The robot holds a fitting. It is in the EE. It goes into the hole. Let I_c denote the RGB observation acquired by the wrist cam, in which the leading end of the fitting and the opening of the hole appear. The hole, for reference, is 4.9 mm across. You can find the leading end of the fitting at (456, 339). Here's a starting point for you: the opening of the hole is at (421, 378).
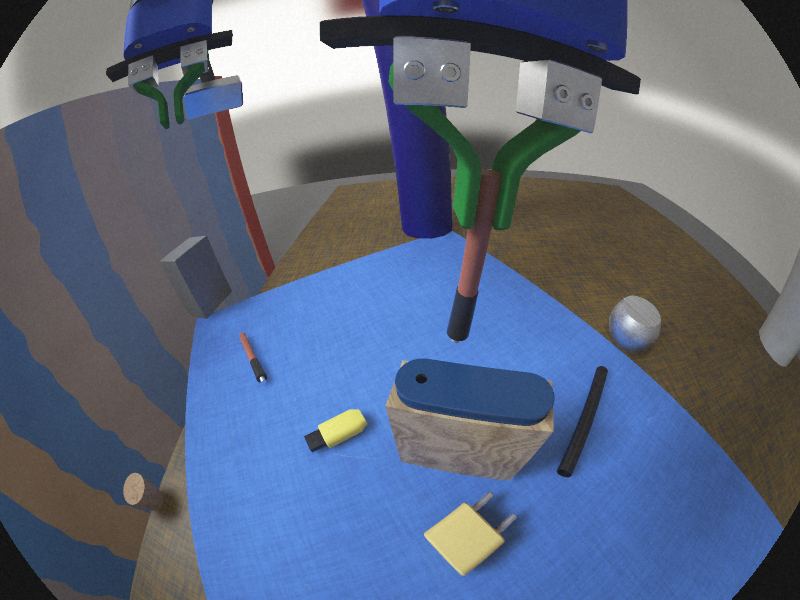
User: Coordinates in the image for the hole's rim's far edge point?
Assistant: (421, 373)
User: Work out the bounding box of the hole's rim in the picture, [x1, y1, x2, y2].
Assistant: [415, 373, 427, 383]
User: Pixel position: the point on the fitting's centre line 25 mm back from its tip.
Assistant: (466, 296)
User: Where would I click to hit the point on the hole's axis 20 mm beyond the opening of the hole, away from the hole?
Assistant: (419, 346)
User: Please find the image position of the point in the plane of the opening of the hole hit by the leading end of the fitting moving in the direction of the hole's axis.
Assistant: (455, 346)
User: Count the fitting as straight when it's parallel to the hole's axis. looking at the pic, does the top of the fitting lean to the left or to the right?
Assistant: right
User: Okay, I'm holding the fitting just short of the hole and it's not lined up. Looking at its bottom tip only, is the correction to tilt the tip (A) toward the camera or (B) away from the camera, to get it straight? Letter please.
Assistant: A
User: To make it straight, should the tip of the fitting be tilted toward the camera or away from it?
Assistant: The tip should be tilted 3° toward the camera.
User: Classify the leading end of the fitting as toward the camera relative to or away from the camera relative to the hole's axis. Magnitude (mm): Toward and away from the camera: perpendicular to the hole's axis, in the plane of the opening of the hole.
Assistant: away, 17 mm
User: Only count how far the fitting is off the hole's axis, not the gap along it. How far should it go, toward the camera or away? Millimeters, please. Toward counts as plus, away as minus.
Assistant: +17 mm
